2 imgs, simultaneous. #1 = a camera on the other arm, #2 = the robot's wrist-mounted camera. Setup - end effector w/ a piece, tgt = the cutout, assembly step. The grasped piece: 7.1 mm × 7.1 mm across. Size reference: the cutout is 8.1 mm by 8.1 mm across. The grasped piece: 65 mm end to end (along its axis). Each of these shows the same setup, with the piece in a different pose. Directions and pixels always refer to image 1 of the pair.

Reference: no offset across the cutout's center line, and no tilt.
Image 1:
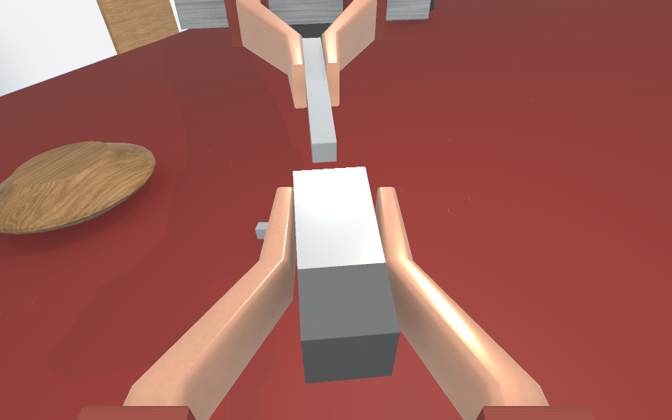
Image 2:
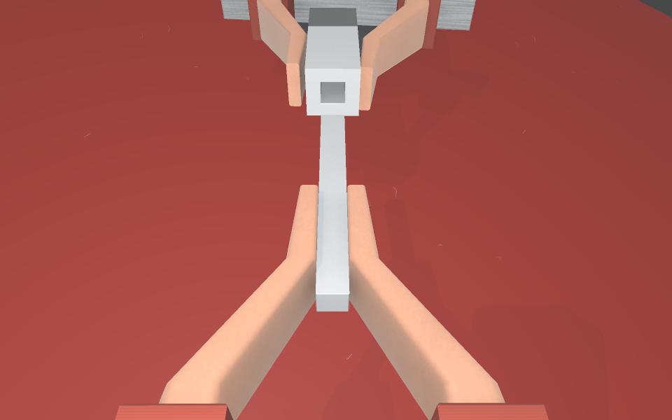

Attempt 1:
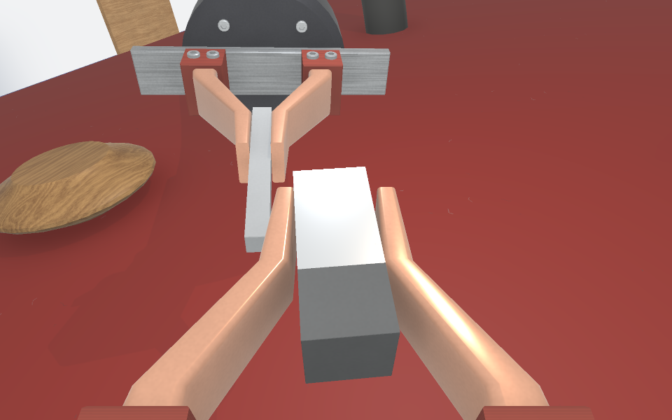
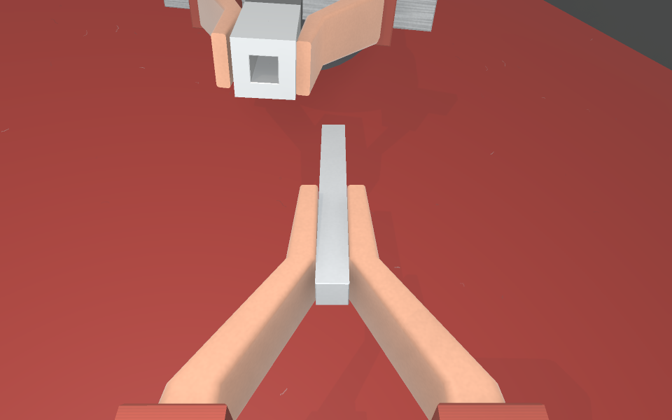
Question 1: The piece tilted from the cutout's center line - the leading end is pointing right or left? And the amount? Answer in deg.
Left, 1°
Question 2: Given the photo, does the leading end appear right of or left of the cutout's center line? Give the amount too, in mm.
Left, 20.4 mm
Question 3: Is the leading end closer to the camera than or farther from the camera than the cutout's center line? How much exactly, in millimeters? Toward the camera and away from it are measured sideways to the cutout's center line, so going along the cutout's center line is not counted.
Farther, 20.5 mm
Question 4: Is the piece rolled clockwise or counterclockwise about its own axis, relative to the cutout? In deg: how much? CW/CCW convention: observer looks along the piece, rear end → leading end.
Counterclockwise, 3°
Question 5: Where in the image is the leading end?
[257, 244]
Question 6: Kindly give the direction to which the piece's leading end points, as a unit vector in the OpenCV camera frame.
[0.08, 0.73, -0.68]

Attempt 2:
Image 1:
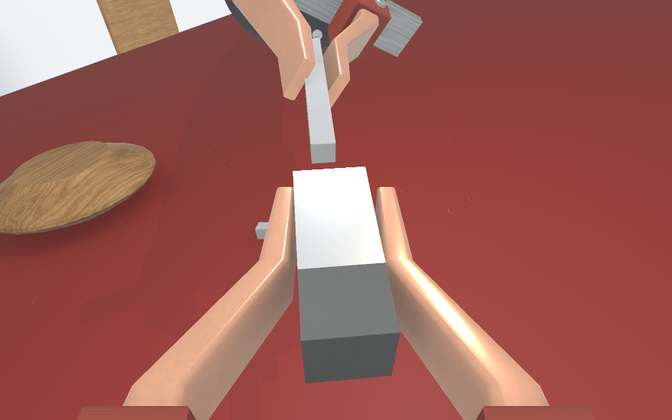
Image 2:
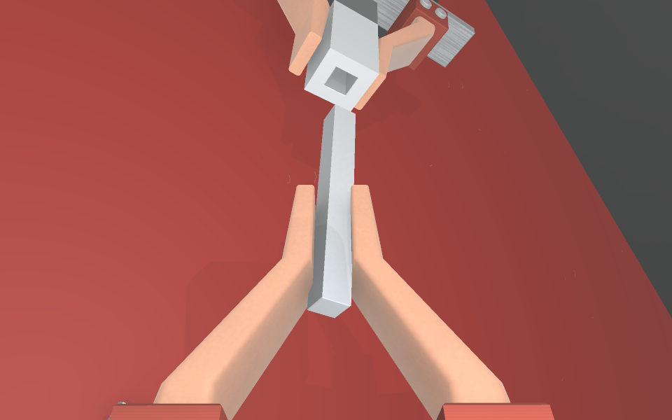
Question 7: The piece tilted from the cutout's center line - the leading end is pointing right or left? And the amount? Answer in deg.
0°
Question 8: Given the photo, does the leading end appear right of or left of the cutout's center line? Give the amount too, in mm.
Left, 0.3 mm
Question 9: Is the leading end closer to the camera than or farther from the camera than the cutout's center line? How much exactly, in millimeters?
Farther, 0.1 mm
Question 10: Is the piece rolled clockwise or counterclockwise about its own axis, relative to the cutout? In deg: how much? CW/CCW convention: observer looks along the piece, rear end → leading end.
0°
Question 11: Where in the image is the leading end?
[323, 153]
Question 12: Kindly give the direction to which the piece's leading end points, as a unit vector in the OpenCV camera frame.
[0.09, 0.72, -0.69]
